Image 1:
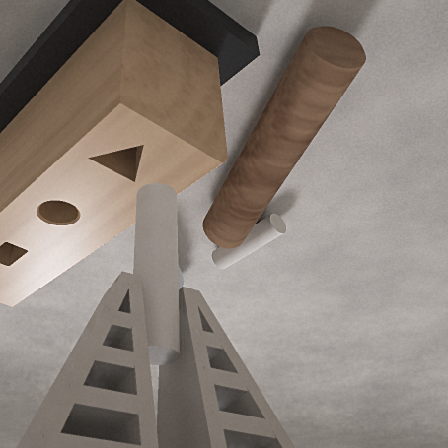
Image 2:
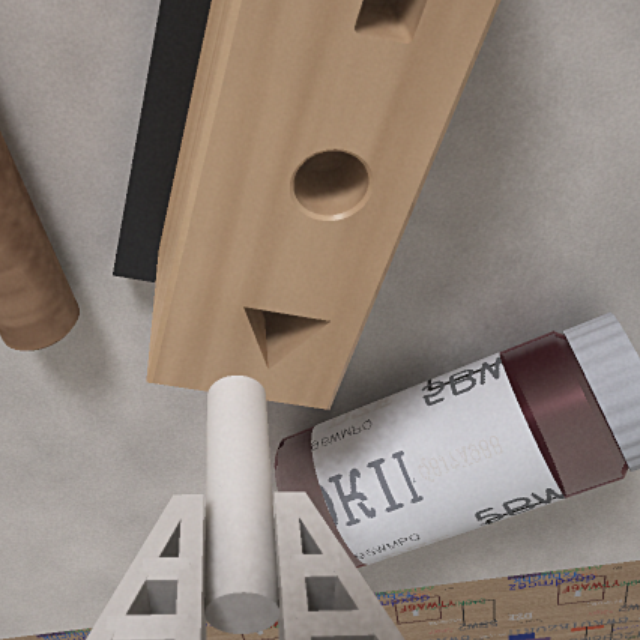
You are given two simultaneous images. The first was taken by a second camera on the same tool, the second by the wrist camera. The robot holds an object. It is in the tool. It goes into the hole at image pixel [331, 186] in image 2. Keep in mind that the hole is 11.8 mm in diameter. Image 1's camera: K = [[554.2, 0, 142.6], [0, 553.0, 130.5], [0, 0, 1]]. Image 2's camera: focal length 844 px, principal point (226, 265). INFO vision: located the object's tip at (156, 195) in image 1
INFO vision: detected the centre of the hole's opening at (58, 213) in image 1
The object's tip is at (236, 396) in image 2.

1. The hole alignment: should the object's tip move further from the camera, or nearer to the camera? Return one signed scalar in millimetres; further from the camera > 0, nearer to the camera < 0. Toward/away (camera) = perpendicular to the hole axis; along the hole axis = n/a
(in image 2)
-33
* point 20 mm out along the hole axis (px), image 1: (48, 274)
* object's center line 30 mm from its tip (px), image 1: (155, 310)
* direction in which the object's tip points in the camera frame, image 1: [0.03, -0.73, 0.69]
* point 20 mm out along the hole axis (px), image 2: (347, 262)
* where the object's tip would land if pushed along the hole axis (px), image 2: (235, 352)
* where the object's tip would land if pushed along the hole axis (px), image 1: (157, 161)
